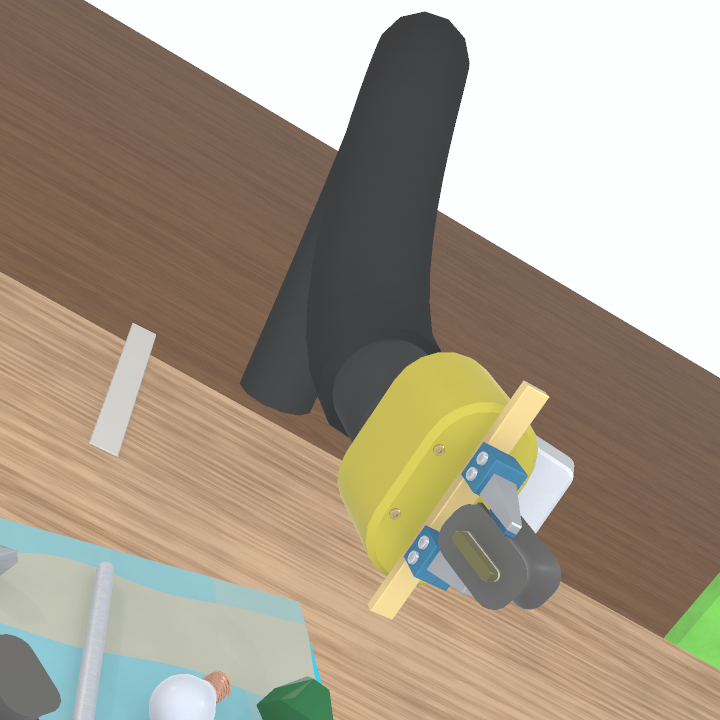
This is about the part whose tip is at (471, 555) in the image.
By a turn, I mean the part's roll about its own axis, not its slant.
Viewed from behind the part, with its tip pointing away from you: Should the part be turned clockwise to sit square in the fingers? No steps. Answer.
yes
